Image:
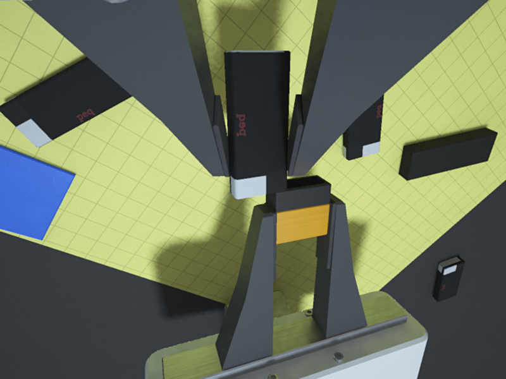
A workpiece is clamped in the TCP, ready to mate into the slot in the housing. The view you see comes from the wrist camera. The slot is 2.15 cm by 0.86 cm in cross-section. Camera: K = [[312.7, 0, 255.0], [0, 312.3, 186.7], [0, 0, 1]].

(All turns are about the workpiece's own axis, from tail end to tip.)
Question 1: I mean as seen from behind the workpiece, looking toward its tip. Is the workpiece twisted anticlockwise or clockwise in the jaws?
anticlockwise

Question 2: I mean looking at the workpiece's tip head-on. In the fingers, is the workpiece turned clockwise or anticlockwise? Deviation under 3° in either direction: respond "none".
clockwise
